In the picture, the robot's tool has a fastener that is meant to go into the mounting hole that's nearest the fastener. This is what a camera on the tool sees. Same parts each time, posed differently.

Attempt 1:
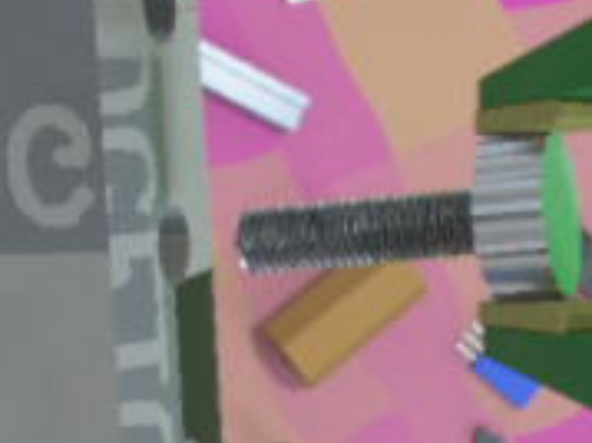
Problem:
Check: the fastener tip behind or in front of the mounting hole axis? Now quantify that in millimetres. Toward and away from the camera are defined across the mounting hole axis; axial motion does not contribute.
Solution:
2 mm in front
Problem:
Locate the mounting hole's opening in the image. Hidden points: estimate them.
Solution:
[174, 245]

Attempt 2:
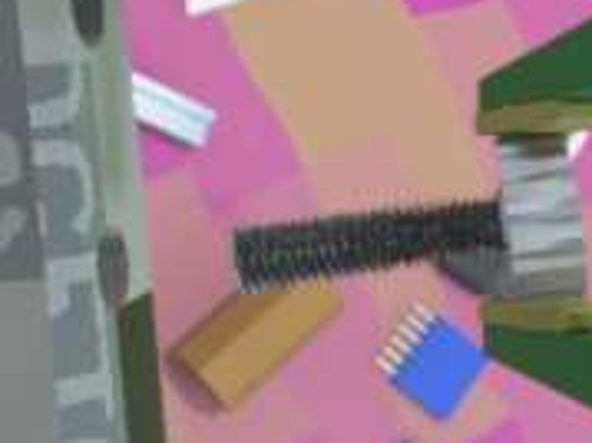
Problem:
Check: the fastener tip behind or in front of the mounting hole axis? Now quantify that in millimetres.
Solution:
1 mm behind
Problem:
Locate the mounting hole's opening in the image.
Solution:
[113, 268]

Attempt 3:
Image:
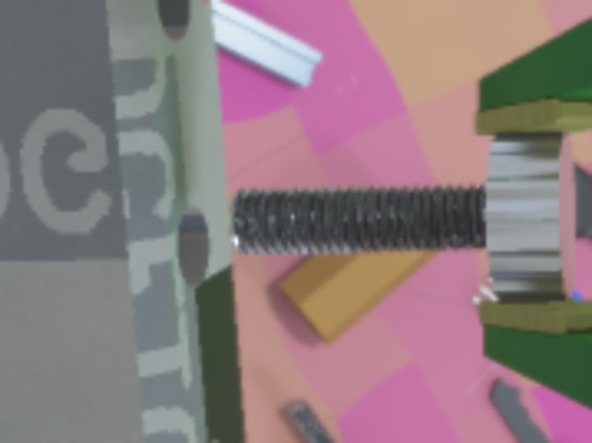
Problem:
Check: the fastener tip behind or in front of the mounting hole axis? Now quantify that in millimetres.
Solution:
2 mm in front
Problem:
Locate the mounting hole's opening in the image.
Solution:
[193, 246]

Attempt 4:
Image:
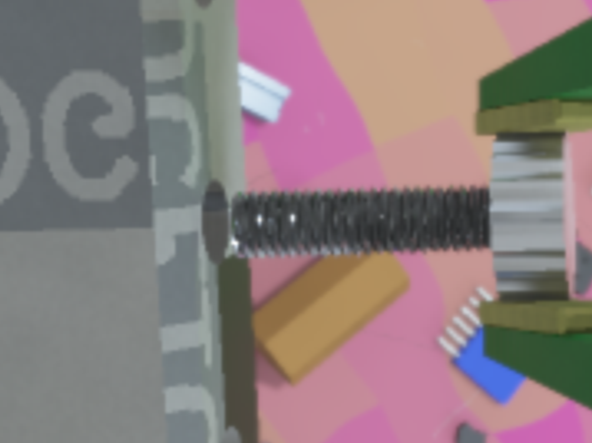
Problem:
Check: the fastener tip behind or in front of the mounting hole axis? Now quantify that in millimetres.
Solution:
0 mm
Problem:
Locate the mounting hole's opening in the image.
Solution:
[216, 222]

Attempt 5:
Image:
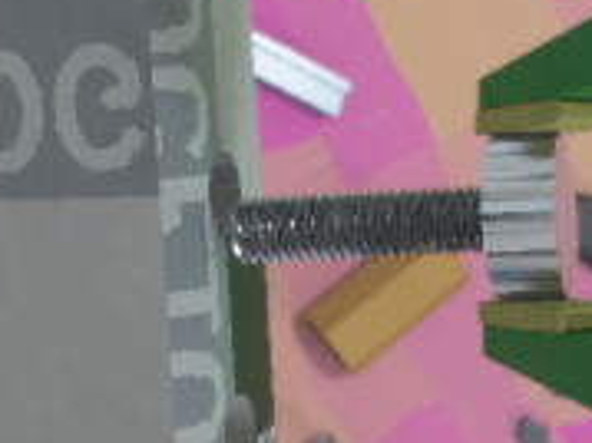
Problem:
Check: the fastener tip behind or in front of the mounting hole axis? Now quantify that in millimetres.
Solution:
1 mm in front
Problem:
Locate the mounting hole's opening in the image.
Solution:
[225, 193]

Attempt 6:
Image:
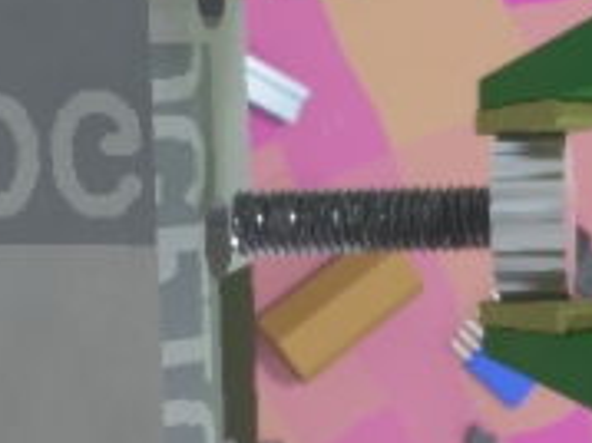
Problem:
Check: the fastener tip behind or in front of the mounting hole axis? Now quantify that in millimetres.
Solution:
2 mm in front
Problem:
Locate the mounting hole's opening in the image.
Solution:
[219, 239]

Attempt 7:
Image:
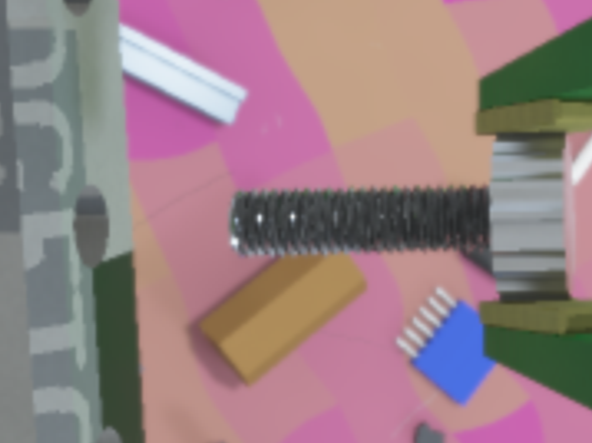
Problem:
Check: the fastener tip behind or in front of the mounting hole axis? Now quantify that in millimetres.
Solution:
0 mm
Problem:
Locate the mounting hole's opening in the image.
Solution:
[91, 226]

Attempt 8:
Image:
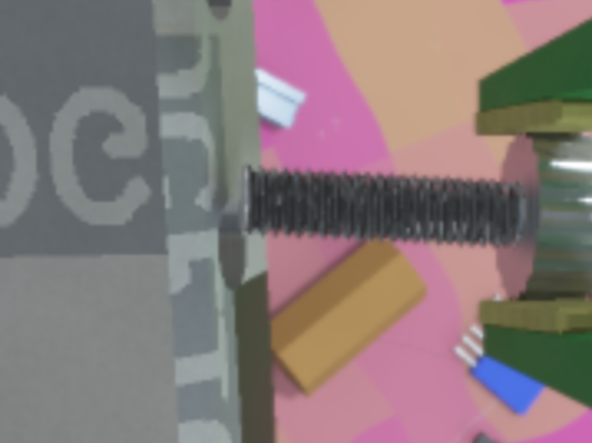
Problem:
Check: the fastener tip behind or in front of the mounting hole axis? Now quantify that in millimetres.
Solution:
2 mm in front
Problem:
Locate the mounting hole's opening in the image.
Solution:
[232, 245]
